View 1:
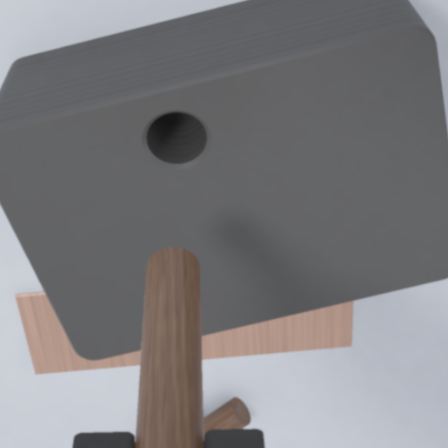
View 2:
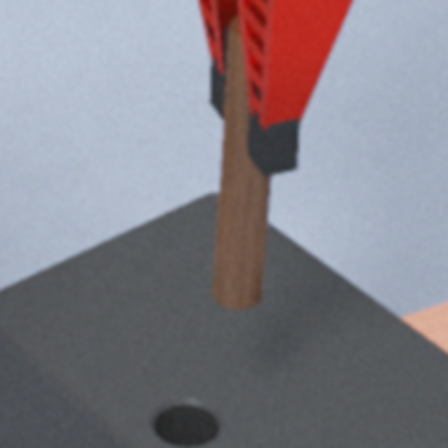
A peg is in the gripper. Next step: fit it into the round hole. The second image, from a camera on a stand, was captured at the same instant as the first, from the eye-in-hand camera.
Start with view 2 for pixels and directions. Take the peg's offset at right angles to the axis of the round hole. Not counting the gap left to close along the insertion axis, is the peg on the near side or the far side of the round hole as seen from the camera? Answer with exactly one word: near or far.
far
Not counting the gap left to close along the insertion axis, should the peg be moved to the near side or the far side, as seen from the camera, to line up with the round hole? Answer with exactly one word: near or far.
near
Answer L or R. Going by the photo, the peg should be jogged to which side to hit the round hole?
L
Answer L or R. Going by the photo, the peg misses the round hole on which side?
R
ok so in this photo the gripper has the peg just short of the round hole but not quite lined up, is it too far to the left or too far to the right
too far to the right
